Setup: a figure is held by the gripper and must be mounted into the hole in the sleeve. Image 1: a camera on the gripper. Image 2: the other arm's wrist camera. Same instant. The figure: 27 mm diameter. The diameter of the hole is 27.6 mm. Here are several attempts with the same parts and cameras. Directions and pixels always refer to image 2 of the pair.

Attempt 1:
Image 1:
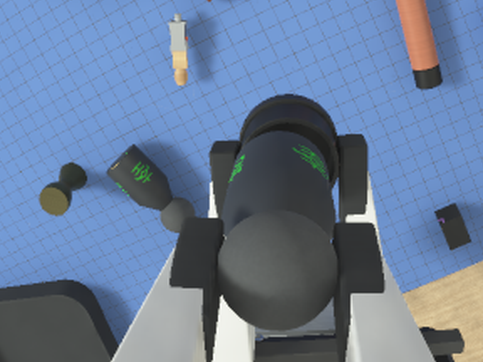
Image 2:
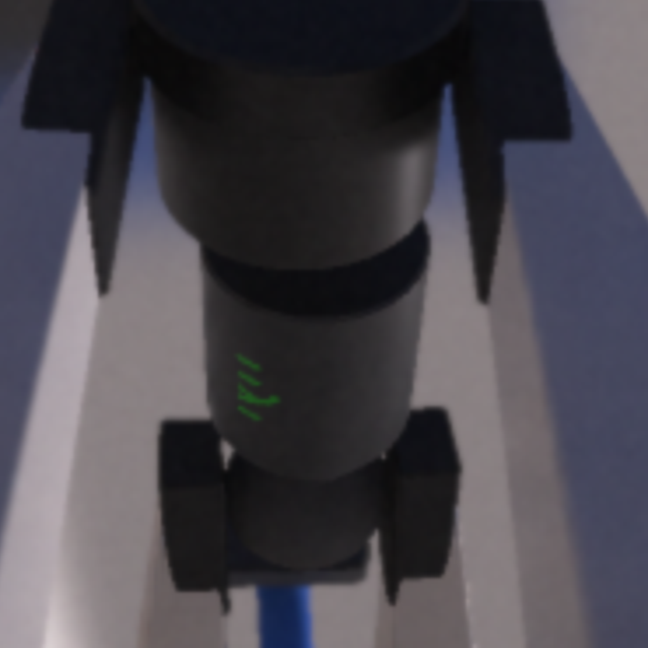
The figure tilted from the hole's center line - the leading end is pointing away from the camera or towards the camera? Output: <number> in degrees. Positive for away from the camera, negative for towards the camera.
0
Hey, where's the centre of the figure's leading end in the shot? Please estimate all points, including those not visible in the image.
(315, 234)
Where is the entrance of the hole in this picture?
(295, 172)

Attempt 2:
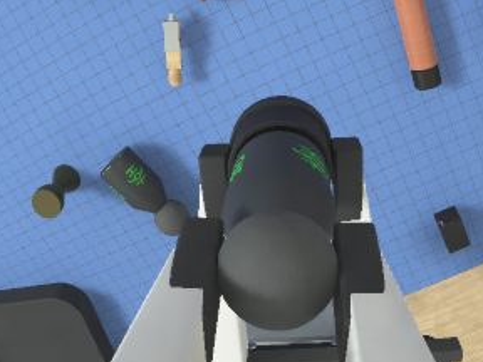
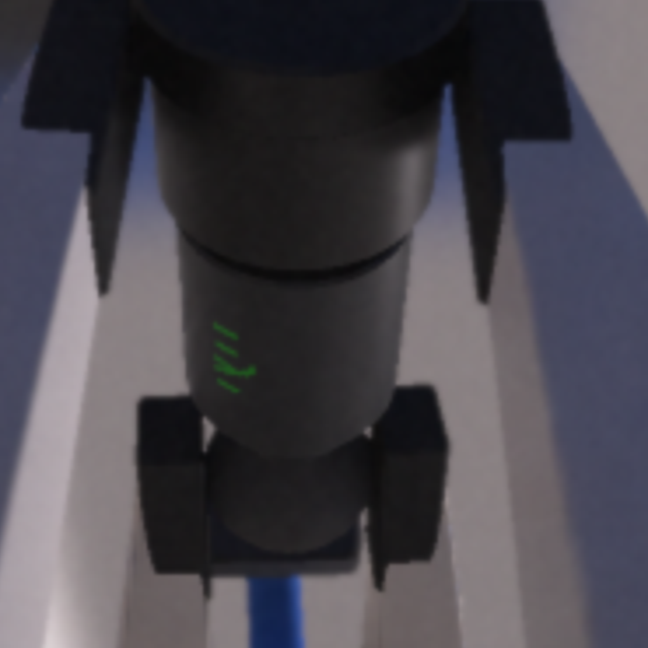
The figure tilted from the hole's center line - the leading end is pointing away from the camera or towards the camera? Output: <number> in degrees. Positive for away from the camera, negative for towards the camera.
0
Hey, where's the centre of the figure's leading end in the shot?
(295, 198)
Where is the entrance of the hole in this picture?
(295, 172)
